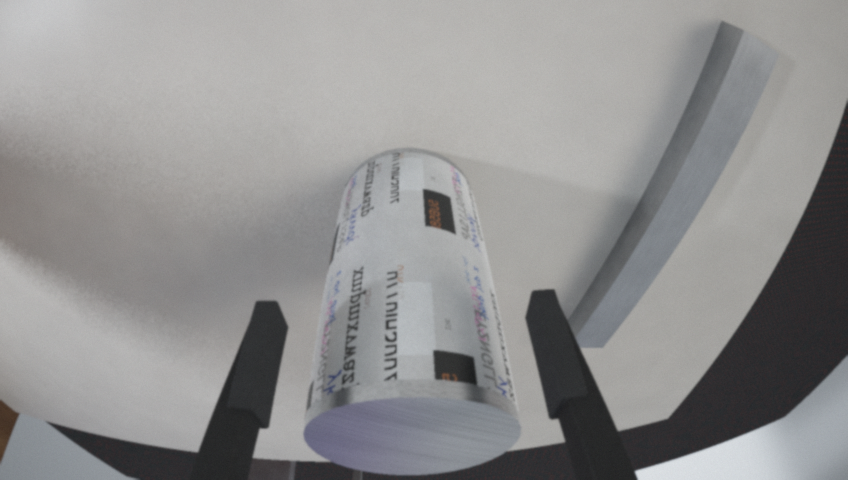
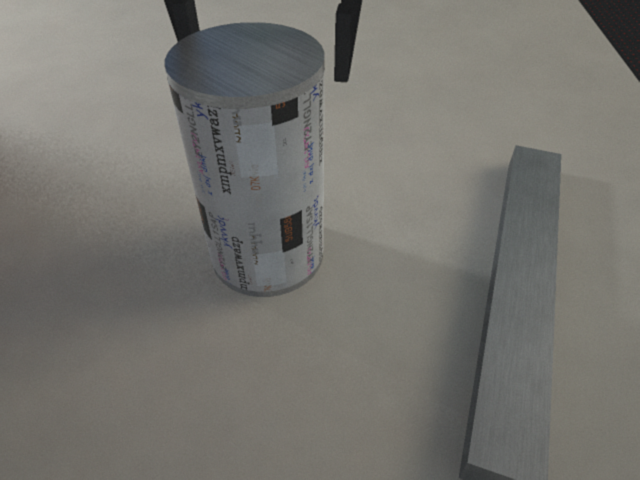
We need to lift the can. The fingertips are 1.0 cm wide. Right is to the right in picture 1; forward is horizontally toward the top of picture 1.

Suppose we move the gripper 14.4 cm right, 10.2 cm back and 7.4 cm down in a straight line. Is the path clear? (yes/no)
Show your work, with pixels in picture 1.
Path of the gripper's tip: (404, 311) to (636, 310)
Height above the table: 9.7 cm to 2.3 cm
After 1.3 cm, a finger hits the can at (316, 416).
Answer: no
